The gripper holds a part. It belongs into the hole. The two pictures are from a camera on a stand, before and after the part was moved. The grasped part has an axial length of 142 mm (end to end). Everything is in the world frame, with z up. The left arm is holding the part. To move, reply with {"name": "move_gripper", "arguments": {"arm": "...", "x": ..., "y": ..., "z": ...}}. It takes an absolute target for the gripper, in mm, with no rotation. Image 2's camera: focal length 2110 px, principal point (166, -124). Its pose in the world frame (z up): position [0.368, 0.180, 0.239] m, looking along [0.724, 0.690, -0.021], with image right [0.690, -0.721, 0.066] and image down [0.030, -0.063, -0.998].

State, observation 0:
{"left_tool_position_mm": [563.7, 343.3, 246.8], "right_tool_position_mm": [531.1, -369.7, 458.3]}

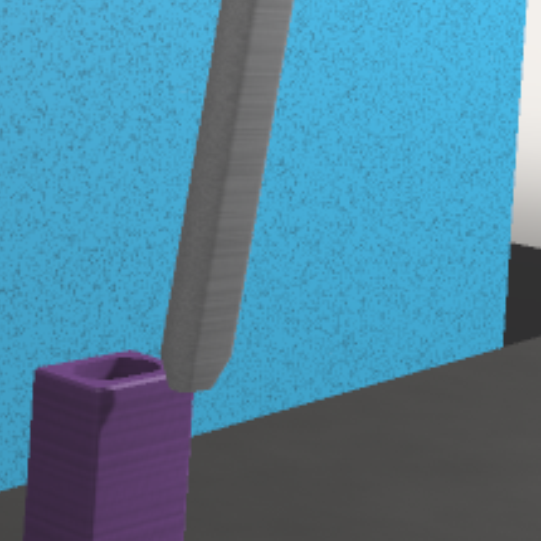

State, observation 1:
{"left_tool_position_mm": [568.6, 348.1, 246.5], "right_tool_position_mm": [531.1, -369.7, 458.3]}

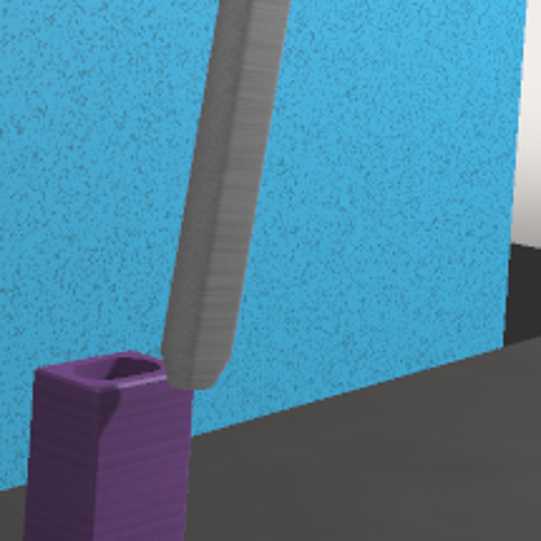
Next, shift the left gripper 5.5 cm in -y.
{"name": "move_gripper", "arguments": {"arm": "left", "x": 568.6, "y": 293.1, "z": 246.5}}
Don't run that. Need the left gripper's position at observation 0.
[563.7, 343.3, 246.8]
